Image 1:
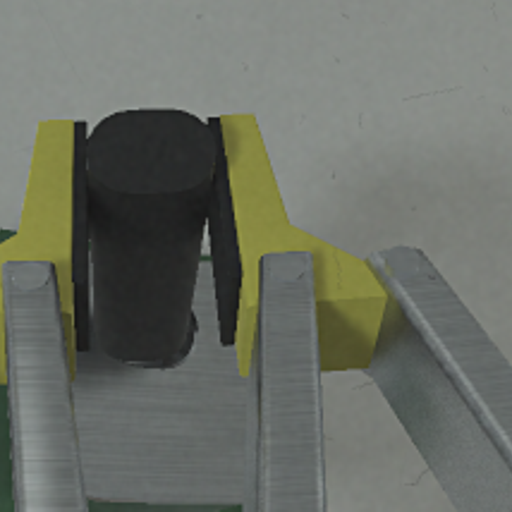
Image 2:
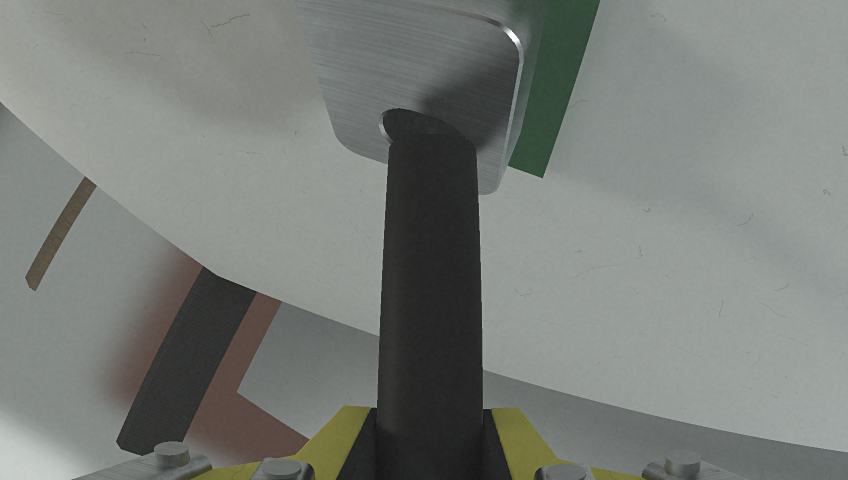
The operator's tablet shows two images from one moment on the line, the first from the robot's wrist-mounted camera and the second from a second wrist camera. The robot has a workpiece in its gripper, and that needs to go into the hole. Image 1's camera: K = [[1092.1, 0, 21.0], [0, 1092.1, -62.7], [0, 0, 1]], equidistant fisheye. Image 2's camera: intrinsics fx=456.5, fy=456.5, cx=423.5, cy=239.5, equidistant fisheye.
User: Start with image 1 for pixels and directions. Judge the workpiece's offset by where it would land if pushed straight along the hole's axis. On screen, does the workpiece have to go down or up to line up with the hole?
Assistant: Up

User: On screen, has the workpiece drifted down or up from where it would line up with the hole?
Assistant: Down

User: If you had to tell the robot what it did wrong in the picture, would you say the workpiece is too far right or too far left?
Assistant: I'd say it's too far left.

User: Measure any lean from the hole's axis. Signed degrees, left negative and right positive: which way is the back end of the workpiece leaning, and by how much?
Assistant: -22°

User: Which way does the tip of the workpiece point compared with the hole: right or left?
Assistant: Right

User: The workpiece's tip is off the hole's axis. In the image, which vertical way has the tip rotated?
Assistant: Down

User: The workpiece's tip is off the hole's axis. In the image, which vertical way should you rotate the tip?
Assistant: Up
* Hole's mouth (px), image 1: (149,327)
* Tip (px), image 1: (141,329)
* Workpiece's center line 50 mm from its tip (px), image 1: (147,220)
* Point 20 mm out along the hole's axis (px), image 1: (193,297)
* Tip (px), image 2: (432,152)
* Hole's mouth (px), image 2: (424,139)
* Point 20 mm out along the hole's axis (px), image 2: (383,216)
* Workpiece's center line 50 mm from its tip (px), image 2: (429,407)
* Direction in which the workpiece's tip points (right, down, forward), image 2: [0.01, -0.93, 0.37]
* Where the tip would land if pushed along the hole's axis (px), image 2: (439,139)
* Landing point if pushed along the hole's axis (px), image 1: (133,334)

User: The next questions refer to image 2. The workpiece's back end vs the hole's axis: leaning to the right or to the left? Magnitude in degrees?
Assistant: Right, 22 degrees
